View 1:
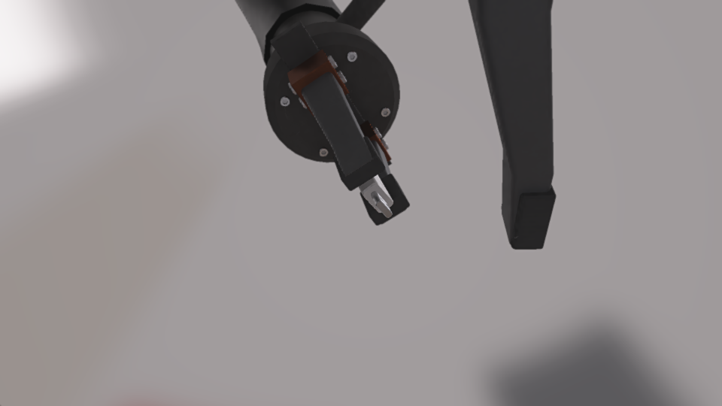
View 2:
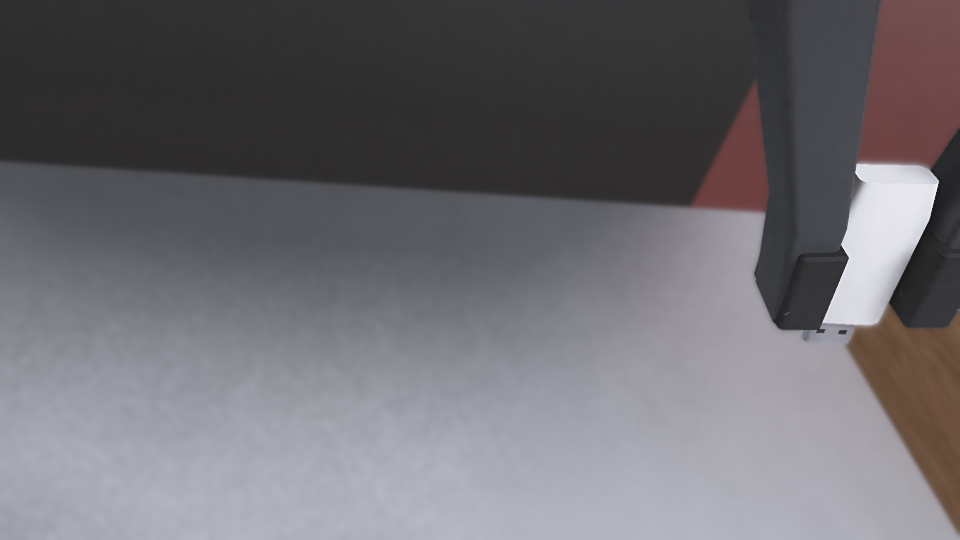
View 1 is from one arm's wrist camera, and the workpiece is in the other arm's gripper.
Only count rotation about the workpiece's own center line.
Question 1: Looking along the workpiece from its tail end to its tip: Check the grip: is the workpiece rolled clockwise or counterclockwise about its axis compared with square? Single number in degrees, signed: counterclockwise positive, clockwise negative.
-5
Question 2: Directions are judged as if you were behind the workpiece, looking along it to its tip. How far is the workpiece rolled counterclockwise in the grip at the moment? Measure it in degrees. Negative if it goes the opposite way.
-5
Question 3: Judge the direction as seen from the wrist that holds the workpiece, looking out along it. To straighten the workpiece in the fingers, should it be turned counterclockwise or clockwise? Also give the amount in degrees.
5° counterclockwise
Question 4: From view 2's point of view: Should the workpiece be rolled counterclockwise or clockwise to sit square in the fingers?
counterclockwise
